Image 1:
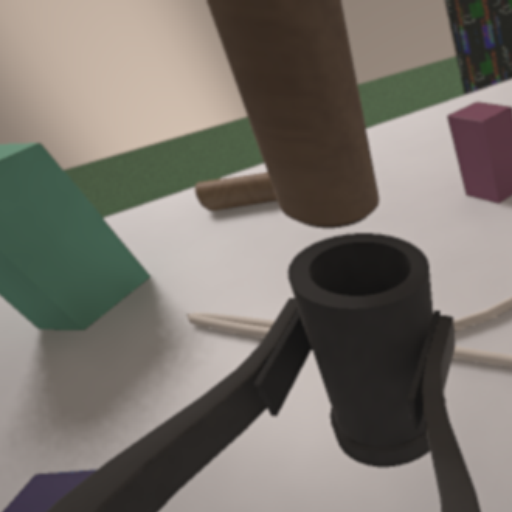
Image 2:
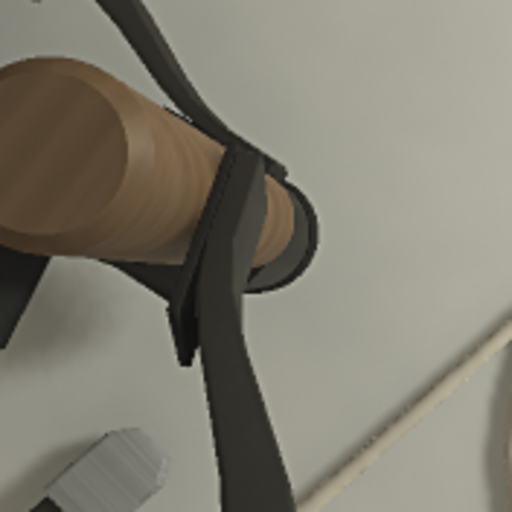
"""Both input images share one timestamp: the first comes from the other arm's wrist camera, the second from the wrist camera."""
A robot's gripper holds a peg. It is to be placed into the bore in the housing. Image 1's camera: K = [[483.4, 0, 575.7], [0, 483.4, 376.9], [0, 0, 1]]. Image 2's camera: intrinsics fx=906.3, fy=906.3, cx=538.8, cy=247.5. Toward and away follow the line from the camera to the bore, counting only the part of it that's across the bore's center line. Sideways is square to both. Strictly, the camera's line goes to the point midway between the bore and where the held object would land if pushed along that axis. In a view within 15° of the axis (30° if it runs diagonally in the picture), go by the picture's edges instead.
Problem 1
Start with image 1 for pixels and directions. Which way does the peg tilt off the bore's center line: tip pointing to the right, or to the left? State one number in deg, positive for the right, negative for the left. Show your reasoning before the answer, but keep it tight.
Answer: Tip at (333, 209)
30 mm back along its center line: (292, 57)
If it were straight, that would be at (298, 57)
The difference has a component of 6.5 px to the left
At about 6.12 px/mm, that's 6.5 / 6.12 = 1.1 mm
Its rear end leans asin(1.1 / 30) = 2° that way, so its tip points to the right
So: 2

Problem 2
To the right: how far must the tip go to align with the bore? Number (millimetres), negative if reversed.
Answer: 3.3

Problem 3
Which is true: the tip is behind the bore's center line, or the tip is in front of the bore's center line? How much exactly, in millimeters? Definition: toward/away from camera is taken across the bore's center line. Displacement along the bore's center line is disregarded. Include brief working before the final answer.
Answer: Image 1: tip at (333, 209), bore at (361, 267)
Image 2: tip at (245, 219), bore at (204, 227)
Let g be the gap along the axis, d the offset away from image 1's camera, and s the offset to the right in image 1
s ≈ -3.3 mm
In image 1 it looks 13.3 mm out along the axis: 0.83 g + 0.55 d + 0.01 s = 13.3
In image 2 it looks -7.8 mm out along the axis: 0.25 g - 0.97 d + 0.07 s = -7.8
Solving: g = 9.3 mm, d = 10.2 mm
So: 10.2 mm behind
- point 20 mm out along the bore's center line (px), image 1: (344, 183)
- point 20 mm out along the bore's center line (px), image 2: (177, 225)
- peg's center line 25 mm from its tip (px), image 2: (216, 210)
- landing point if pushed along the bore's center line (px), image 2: (254, 221)
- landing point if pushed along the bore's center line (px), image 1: (341, 245)

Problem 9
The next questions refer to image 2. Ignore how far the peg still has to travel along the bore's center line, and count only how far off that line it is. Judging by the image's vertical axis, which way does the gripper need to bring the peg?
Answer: Down

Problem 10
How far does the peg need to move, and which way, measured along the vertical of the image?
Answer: 1.5 mm toward the bottom

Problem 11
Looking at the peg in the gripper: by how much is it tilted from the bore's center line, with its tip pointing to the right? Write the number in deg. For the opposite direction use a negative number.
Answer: 0
